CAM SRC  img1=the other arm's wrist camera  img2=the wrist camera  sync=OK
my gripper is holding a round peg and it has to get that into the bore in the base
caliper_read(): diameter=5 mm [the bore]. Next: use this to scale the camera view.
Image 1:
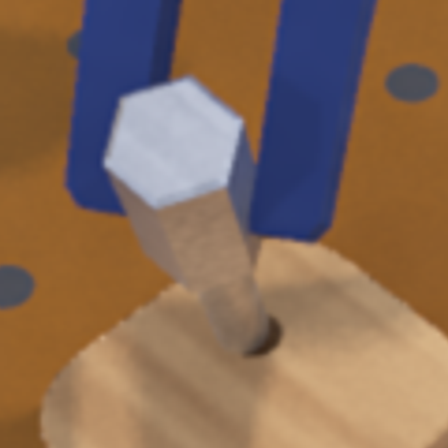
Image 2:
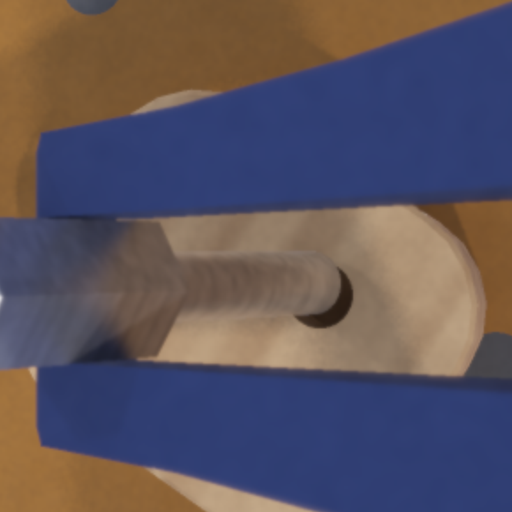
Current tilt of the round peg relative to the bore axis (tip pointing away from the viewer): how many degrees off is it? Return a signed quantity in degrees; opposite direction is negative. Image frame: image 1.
21
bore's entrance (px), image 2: x=319, y=295
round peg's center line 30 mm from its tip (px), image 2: x=56, y=290
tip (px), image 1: x=241, y=327

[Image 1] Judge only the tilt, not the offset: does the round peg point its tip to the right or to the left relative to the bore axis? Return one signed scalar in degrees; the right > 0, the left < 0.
5

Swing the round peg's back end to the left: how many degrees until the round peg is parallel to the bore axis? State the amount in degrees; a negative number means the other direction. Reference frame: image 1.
-5

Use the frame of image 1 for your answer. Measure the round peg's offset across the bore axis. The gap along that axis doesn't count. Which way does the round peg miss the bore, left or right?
left
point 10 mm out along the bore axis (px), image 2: x=298, y=295
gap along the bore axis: 1 mm
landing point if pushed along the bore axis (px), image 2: x=315, y=283
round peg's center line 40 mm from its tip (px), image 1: x=174, y=145
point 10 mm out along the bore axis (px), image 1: x=248, y=255
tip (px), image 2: x=313, y=283
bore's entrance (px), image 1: x=253, y=334
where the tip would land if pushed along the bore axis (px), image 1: x=242, y=335
